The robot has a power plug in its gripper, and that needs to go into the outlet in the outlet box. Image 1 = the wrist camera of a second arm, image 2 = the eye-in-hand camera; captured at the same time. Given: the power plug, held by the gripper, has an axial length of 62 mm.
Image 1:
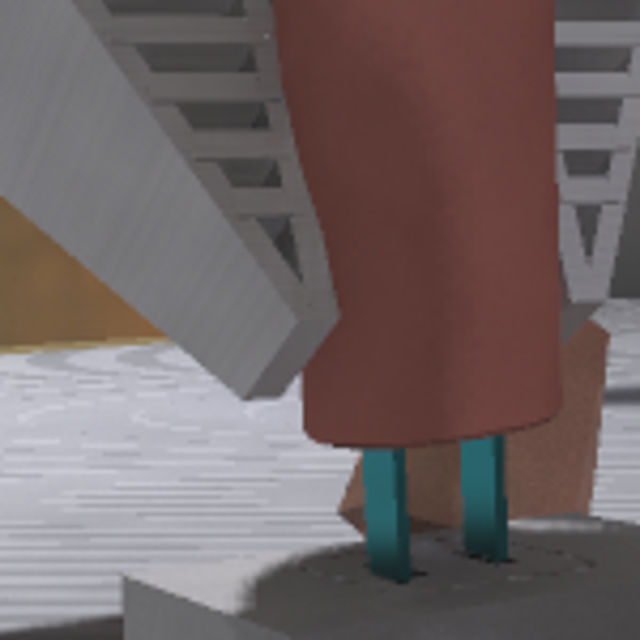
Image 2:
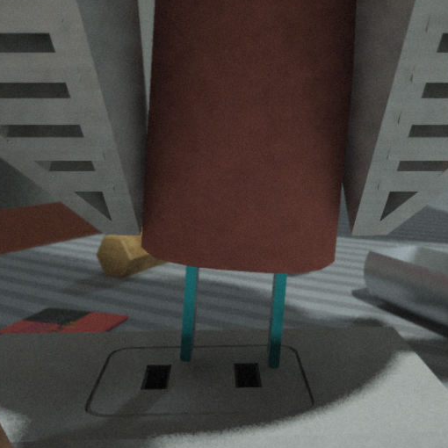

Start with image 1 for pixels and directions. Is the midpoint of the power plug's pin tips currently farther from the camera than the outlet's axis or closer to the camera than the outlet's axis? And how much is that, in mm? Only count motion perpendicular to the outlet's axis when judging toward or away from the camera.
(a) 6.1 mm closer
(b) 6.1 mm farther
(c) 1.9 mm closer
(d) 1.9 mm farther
a
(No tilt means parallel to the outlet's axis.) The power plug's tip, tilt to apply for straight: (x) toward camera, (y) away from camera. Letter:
x
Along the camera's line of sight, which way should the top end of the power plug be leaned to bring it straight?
Away from the camera
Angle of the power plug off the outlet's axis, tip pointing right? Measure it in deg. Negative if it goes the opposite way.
3.6
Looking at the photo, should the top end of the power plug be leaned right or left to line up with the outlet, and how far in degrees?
Right, 3.6°
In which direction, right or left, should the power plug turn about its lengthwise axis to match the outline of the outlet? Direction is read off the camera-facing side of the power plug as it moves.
right
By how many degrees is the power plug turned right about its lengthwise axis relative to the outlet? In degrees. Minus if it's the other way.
-2.7
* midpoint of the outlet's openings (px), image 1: (442, 563)
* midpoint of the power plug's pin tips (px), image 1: (438, 568)
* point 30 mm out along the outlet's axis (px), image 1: (447, 292)
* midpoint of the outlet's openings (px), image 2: (202, 375)
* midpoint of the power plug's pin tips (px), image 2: (229, 357)
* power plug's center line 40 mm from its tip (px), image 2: (251, 83)
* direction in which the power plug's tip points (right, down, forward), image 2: [-0.08, 0.99, 0.14]
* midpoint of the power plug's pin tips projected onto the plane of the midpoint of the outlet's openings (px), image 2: (229, 362)
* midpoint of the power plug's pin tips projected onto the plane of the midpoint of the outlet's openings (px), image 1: (438, 574)
